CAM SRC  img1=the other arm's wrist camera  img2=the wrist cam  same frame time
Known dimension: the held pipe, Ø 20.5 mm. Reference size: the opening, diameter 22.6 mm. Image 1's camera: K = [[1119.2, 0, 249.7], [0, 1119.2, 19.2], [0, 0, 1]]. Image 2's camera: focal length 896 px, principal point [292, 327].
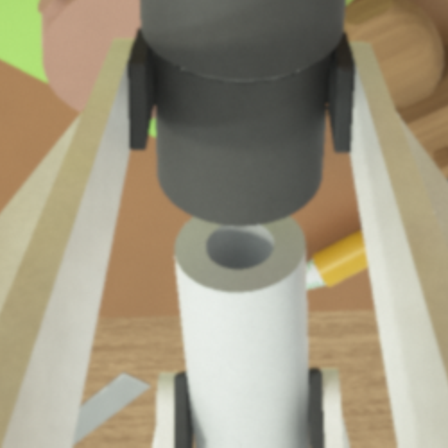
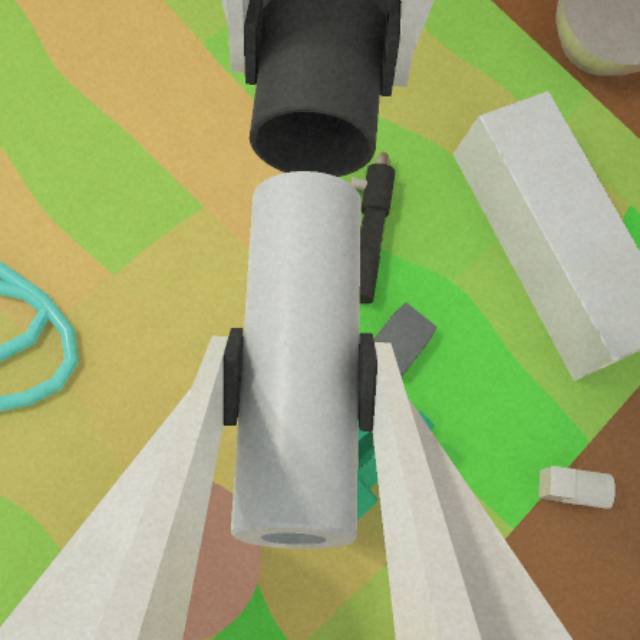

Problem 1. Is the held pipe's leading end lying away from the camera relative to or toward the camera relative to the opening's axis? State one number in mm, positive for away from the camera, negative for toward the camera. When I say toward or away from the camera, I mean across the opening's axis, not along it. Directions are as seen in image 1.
-2.0
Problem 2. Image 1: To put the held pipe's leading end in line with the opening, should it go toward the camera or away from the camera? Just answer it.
Away
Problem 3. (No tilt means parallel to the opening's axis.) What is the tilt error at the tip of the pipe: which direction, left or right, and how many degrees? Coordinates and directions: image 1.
Left, 3.5°
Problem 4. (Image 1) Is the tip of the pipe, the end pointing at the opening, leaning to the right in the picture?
No
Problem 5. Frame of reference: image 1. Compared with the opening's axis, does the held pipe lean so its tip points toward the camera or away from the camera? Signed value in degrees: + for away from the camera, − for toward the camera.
+1.4
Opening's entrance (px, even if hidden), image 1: [239, 170]
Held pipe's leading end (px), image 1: [239, 245]
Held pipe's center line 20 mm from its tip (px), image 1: [245, 335]
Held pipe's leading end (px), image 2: [306, 201]
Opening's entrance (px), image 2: [312, 146]
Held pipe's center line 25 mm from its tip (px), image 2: [301, 322]
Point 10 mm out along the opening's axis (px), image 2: [307, 190]
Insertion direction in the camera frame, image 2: [0.10, -0.93, 0.36]
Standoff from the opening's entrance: 13.5 mm
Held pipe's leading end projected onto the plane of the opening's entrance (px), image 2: [313, 140]
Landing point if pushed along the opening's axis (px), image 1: [240, 179]
